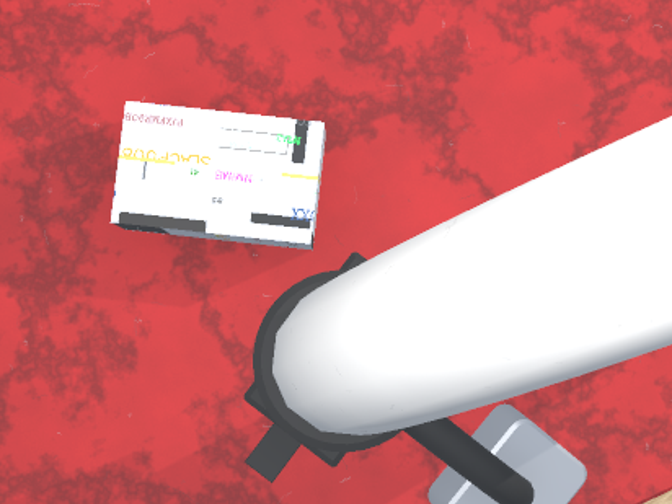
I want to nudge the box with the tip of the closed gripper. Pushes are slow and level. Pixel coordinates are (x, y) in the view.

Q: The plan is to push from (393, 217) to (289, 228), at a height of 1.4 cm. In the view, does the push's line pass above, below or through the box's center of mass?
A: Below it

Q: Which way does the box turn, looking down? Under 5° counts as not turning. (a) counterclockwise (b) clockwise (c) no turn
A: b
